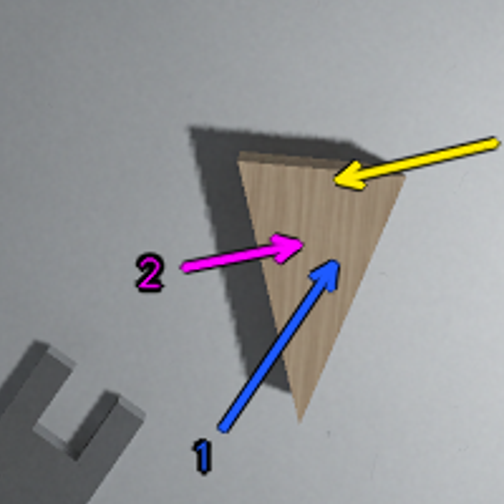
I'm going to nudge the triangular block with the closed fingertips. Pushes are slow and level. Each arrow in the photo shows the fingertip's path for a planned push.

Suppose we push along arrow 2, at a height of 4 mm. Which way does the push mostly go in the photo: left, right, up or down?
right

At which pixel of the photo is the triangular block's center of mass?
[312, 245]

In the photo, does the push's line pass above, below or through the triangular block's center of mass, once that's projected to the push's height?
Through it

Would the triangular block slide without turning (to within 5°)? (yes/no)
yes
